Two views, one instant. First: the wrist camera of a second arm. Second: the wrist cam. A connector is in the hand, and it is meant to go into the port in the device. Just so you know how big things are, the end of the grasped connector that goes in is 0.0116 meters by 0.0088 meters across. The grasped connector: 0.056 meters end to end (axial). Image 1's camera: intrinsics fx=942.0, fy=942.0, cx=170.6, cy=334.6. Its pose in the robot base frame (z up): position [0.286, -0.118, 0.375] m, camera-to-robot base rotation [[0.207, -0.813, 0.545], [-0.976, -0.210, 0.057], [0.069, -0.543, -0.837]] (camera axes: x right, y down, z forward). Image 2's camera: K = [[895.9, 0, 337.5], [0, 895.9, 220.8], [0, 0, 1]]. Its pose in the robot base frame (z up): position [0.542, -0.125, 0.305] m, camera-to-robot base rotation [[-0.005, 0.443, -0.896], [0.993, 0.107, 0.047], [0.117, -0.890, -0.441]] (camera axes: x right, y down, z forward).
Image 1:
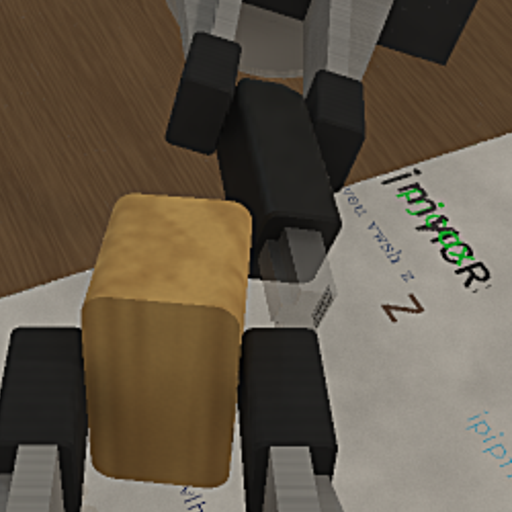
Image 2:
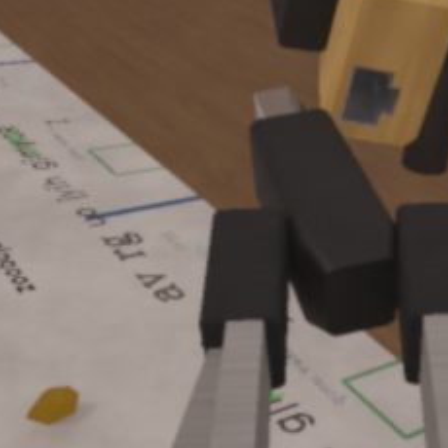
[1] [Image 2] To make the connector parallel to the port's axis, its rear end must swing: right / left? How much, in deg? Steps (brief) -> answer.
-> Tip at [273, 116]
50 mm back along its center line: [348, 271]
If it were straight, that would be at [261, 310]
The difference has a component of 87.4 px right
At about 6.75 px/mm, that's 87.4 / 6.75 = 12.9 mm
Its rear end leans asin(12.9 / 50) = 15° that way, so its tip points left
So: 15° left

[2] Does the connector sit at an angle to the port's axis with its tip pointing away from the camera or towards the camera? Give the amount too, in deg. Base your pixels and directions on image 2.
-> 7° away

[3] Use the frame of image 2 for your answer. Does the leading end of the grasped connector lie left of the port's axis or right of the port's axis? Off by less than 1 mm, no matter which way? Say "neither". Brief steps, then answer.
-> Tip at [273, 116], port at [366, 96]
Gap along the axis ≈ 7.1 mm
Pushed straight in, it lands at [274, 95]
Its miss has a component of 92.0 px left
Scale that way ≈ 5.07 px/mm
Offset = 92.0 / 5.07 = 18.1 mm
So: left

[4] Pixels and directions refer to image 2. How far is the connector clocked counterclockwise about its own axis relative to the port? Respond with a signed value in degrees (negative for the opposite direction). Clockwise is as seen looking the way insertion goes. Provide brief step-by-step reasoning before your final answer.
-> Across its tip, its midline runs from [250, 120] to [295, 112]
Matched to the port, that would run from [250, 115] to [295, 117]
So it's rolled about 14° counterclockwise
So: 14
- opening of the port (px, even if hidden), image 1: [197, 317]
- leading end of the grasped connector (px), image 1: [306, 315]
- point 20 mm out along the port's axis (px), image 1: [209, 245]
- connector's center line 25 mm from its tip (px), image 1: [281, 212]
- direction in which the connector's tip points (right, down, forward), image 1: [0.10, 0.78, -0.62]
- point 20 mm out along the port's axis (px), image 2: [371, 159]
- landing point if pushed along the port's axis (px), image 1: [305, 343]
